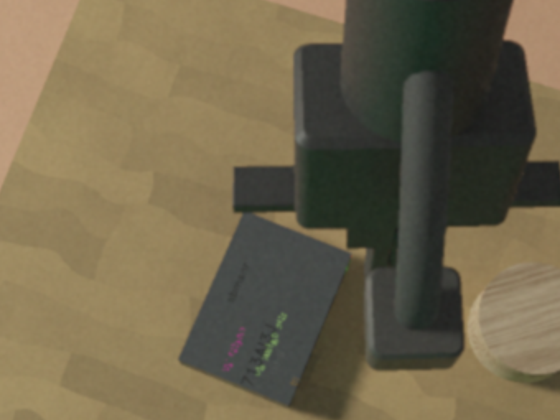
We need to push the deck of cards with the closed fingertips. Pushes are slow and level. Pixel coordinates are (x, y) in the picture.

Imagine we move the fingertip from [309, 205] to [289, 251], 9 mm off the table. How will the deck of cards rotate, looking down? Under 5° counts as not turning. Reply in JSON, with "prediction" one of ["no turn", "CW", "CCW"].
{"prediction": "no turn"}
